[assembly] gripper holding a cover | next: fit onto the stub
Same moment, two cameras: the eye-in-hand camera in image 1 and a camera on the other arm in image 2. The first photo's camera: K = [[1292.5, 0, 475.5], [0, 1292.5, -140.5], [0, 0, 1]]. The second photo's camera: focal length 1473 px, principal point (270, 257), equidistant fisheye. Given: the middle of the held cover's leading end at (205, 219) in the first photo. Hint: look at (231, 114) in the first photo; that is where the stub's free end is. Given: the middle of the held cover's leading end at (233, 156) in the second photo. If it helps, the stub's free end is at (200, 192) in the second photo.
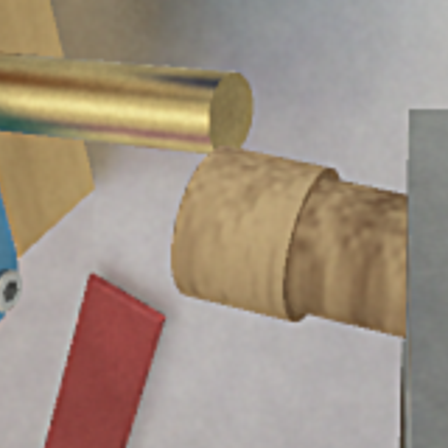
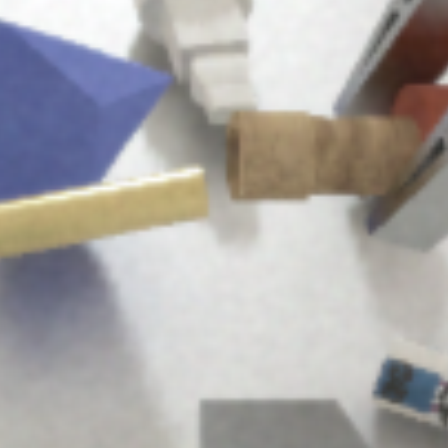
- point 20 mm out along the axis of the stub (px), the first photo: (381, 129)
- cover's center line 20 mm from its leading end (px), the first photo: (375, 258)
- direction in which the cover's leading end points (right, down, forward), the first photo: [-0.96, -0.14, 0.25]
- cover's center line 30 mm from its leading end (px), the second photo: (395, 156)
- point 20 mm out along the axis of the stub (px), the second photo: (301, 173)
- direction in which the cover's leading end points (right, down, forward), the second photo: [-0.97, 0.02, -0.23]
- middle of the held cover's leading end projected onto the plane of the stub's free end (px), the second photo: (212, 159)
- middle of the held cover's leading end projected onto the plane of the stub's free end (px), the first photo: (176, 215)
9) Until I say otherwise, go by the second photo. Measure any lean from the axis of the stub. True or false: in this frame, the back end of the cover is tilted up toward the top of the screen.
False
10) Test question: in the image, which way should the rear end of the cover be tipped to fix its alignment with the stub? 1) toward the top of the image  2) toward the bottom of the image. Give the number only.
1
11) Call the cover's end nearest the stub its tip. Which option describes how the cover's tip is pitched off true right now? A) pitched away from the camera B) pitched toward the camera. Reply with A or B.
A
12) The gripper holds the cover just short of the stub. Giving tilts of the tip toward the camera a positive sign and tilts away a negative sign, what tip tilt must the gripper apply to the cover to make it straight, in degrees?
+3°
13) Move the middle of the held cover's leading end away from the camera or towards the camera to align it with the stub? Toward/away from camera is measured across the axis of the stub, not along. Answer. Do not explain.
away
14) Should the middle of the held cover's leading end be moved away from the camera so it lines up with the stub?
yes
